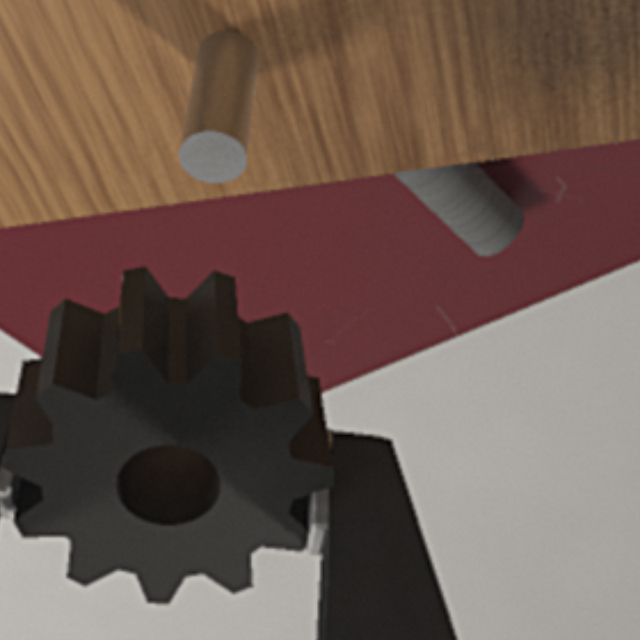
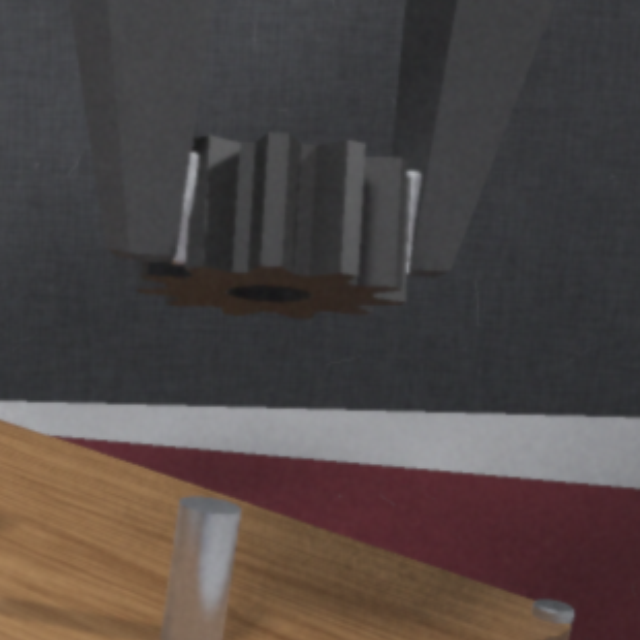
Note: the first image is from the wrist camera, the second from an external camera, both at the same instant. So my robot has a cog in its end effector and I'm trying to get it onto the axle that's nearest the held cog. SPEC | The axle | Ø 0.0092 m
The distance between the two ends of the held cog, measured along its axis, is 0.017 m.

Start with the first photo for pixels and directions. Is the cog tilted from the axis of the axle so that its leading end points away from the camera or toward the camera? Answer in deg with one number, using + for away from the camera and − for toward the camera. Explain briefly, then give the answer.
If it were straight, the cog would be seen about 54° from end-on
It's seen about 36° from end-on
Its tail end leans 54 - 36 = 18° toward the camera, so its leading end points away from the camera
=> 18
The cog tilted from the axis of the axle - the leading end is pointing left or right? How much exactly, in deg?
Left, 5°
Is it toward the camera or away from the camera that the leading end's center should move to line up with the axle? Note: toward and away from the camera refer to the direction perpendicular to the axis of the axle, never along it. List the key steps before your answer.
The first photo: leading end at (169, 395), axle at (212, 157)
The second photo: leading end at (269, 293), axle at (210, 505)
Let g be the gap along the axis, d the offset away from the first photo's camera, and s the offset to the right in the first photo
s ≈ -0.8 mm
In the first photo it looks 29.3 mm out along the axis: 0.68 g + 0.73 d = 29.3
In the second photo it looks 29.9 mm out along the axis: 0.97 g - 0.22 d + 0.12 s = 29.9
Solving: g = 33.0 mm, d = 9.4 mm
=> Toward
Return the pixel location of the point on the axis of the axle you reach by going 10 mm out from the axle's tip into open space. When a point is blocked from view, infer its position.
(204, 210)
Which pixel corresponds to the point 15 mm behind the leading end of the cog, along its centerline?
(168, 472)
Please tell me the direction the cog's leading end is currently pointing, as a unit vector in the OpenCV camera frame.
[-0.01, -0.57, 0.82]
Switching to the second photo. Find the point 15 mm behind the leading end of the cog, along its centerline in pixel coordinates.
(275, 187)
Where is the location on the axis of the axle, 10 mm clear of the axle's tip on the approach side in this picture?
(219, 439)
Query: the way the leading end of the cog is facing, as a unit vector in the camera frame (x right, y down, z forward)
[-0.07, 0.99, -0.10]
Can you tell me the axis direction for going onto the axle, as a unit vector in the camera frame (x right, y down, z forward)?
[-0.11, 0.97, 0.23]
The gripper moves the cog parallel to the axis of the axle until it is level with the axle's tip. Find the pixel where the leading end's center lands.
(235, 524)
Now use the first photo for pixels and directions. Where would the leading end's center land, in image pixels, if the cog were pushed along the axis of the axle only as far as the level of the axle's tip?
(199, 205)
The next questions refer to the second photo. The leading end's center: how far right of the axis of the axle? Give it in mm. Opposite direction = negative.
3.9
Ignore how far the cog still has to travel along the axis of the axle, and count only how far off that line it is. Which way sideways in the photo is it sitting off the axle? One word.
right
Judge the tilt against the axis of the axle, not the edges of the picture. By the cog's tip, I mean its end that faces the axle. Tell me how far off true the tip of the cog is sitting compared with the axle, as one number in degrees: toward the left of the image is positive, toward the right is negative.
-5°
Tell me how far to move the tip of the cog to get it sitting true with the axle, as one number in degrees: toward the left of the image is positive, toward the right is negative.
5°
